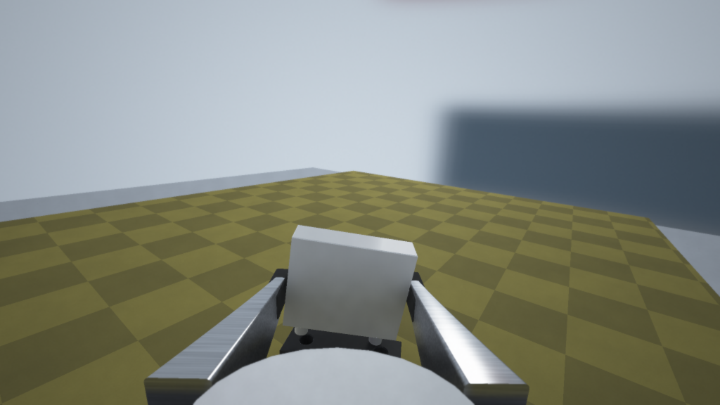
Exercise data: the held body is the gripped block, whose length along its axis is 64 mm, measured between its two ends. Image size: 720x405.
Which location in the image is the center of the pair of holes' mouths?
(342, 345)
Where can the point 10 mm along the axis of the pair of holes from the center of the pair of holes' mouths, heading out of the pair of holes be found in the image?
(343, 330)
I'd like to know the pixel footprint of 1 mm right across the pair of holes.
1.7
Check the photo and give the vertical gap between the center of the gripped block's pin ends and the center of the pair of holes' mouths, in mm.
3.1 mm
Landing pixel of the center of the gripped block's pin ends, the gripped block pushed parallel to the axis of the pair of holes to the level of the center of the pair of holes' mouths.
(338, 340)
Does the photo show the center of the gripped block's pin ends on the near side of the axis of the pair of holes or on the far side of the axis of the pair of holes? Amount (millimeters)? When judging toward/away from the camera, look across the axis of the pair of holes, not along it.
far side, 3.7 mm
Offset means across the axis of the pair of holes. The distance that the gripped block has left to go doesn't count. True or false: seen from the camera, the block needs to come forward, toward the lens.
True
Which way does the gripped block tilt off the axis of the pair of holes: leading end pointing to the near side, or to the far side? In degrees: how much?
far side, 4°
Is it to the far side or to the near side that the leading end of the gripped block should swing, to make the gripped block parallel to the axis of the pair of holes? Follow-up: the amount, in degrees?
near side, 4°
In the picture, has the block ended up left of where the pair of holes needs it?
Yes
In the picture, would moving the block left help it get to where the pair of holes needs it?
No
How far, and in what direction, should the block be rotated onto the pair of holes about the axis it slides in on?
11 degrees clockwise
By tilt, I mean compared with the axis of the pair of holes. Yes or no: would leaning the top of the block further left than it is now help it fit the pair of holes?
yes
